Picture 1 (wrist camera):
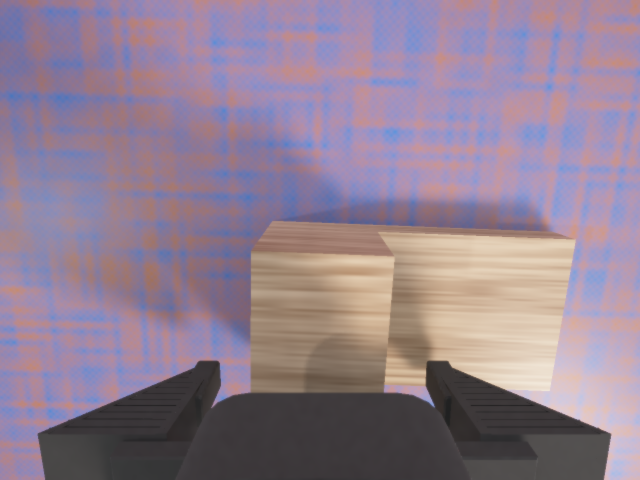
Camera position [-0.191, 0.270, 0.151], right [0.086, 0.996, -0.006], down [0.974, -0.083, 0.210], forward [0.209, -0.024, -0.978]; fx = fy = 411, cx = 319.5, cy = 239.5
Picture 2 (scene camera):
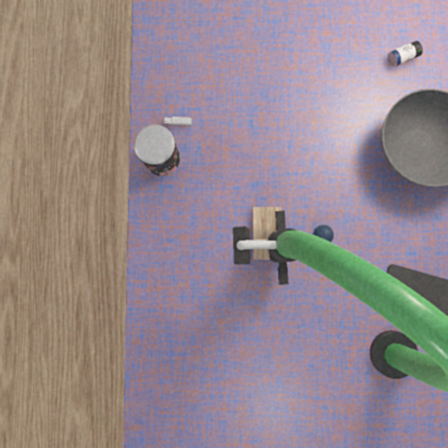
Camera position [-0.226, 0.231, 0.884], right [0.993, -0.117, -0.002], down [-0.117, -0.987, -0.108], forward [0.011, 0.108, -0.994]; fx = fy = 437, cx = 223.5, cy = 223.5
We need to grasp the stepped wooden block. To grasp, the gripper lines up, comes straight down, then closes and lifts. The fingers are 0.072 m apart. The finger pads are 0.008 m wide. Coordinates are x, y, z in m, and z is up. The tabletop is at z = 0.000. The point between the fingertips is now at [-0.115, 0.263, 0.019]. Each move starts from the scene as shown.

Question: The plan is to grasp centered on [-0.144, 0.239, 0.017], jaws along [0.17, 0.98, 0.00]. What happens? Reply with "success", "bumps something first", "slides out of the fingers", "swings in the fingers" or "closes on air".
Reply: bumps something first

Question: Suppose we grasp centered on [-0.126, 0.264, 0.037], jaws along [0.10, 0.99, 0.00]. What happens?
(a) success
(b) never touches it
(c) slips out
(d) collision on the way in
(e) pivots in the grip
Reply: a

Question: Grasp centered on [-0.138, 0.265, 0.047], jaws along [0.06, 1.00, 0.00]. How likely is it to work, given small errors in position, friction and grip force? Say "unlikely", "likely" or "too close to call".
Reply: too close to call
